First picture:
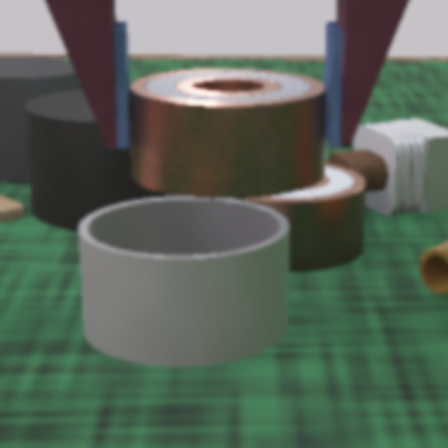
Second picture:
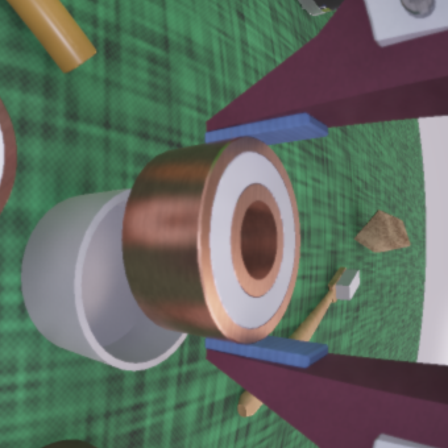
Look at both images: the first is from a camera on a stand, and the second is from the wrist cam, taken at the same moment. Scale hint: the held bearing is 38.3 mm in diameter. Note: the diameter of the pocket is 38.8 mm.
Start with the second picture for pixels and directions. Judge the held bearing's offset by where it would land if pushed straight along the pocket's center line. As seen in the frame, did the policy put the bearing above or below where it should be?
Above
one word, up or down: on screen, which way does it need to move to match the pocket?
down
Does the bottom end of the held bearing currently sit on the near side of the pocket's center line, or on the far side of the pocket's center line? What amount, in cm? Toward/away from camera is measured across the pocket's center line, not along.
0.00 cm
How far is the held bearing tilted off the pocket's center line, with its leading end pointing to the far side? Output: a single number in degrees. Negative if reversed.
0.0
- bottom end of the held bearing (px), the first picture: [229, 172]
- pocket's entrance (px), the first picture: [184, 225]
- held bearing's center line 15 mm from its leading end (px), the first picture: [228, 98]
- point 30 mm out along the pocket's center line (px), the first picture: [181, 77]
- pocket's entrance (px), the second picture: [149, 279]
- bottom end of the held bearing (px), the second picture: [188, 240]
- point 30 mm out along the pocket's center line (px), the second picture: [265, 290]
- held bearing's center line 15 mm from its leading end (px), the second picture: [249, 240]
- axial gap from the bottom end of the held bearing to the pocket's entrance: 1.09 cm
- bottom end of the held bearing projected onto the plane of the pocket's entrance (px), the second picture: [151, 240]
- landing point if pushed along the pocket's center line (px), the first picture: [229, 225]
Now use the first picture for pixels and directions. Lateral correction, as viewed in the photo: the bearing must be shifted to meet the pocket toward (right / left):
Left
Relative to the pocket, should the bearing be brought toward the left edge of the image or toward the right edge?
It should be brought toward the left edge.
